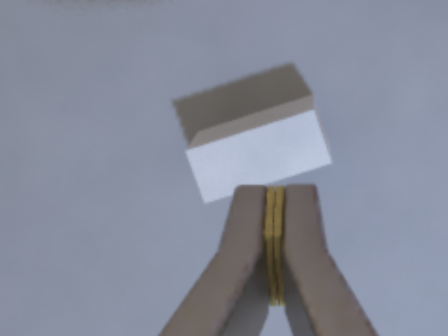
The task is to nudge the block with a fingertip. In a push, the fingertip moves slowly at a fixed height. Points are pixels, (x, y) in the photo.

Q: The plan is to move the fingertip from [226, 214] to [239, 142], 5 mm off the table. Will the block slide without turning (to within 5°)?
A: No.

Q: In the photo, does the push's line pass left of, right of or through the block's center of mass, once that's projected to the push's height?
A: Left of it
